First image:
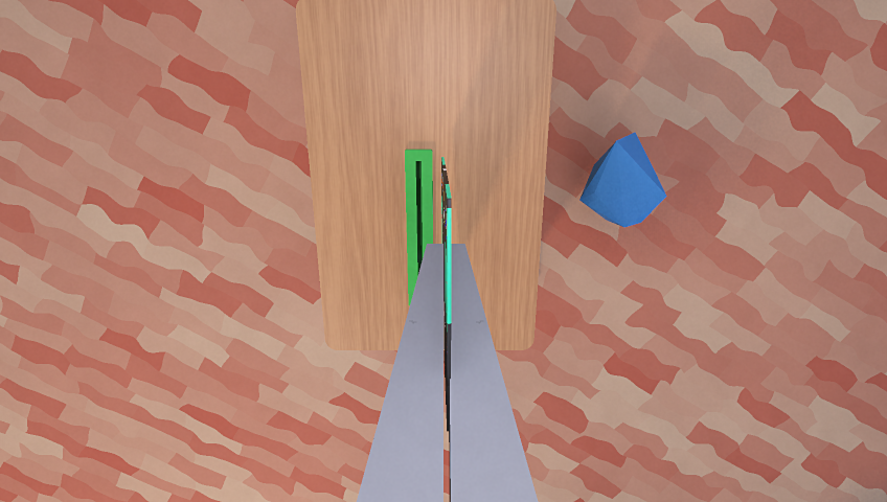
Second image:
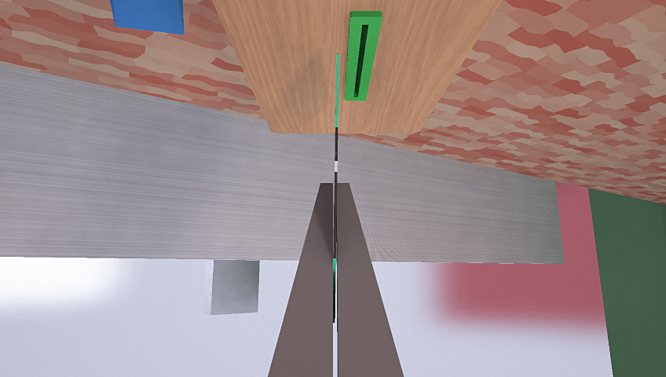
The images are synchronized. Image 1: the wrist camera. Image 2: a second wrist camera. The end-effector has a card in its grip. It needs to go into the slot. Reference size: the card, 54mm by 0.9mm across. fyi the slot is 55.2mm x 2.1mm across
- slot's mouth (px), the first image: [419, 232]
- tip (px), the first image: [442, 230]
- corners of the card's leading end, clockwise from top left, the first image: [441, 160], [444, 160], [444, 294], [441, 294]
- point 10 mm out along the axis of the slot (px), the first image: [418, 240]
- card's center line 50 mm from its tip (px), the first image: [445, 271]
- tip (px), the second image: [337, 84]
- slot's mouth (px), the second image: [359, 67]
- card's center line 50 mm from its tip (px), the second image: [335, 210]
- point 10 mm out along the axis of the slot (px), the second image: [360, 90]
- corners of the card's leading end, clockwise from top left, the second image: [336, 55], [339, 55], [337, 105], [335, 105]
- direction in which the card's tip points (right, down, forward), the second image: [0.02, -0.99, 0.12]
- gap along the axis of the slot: 6 mm
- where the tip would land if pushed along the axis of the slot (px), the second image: [337, 70]
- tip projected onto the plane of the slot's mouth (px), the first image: [442, 225]
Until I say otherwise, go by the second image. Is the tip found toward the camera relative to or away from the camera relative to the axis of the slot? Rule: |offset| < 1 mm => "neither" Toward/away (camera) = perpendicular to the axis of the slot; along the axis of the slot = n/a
away
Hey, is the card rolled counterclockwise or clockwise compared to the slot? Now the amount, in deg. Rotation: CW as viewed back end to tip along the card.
0°
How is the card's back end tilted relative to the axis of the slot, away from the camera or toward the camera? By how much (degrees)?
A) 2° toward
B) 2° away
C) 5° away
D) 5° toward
C
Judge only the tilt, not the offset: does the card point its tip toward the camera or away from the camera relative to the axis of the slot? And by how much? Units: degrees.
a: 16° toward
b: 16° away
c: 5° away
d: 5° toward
d
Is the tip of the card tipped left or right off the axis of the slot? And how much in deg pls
right, 1°
